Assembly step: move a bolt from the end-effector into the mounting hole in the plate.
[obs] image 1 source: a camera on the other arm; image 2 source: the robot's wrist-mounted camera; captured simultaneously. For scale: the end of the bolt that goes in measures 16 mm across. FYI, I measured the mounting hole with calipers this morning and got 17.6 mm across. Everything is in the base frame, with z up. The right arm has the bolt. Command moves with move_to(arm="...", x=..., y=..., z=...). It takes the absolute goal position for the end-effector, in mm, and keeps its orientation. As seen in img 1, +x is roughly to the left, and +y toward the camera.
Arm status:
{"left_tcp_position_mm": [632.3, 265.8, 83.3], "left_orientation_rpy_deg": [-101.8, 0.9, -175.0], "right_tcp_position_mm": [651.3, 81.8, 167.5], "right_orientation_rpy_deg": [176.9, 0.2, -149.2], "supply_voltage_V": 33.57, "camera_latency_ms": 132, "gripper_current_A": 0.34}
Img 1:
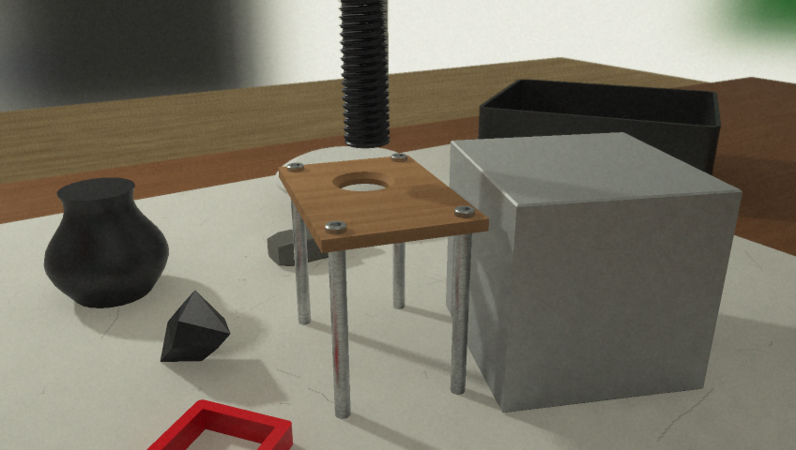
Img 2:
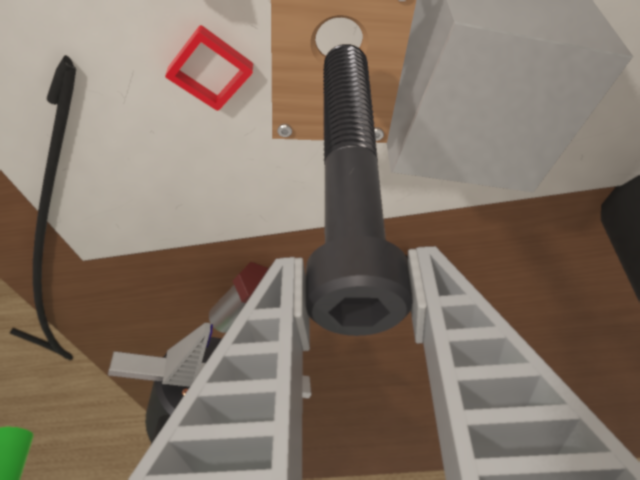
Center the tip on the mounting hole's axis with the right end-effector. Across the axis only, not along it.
move_to(arm="right", x=652.7, y=82.5, z=167.5)
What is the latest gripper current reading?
0.34 A
